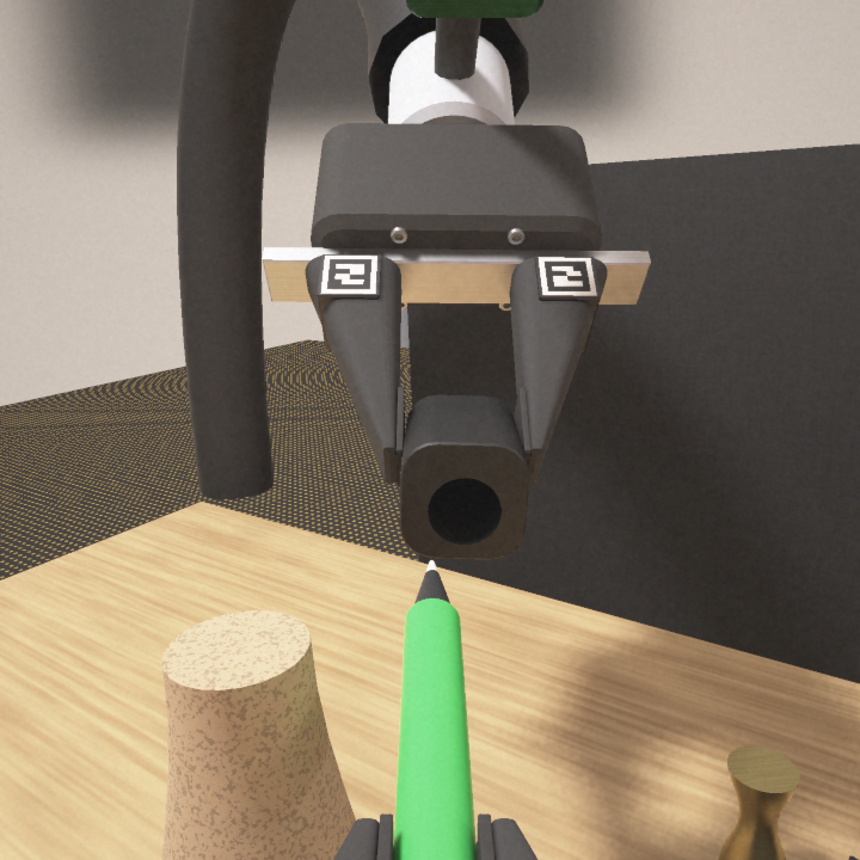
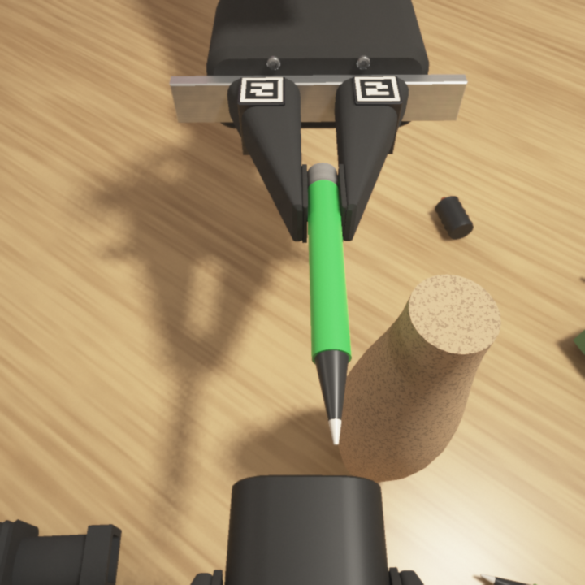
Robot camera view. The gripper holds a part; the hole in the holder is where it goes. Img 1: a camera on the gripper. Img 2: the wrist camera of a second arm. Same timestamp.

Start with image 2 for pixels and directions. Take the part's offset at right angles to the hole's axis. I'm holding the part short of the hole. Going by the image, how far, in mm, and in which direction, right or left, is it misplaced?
7.1 mm, right

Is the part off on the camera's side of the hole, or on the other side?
the other side

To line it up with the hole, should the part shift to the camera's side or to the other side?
the camera's side

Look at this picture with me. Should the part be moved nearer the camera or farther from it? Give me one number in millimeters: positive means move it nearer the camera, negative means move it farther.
+5.9 mm
